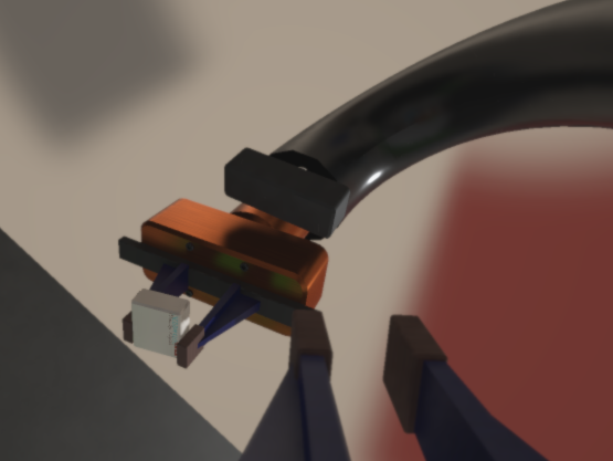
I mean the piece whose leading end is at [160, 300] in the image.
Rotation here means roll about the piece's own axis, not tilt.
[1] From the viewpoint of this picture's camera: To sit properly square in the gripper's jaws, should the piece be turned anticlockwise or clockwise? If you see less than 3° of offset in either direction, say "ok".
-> clockwise

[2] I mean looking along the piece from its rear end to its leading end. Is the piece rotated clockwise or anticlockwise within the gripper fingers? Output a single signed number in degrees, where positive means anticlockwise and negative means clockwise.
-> -10

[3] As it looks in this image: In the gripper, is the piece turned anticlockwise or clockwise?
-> anticlockwise
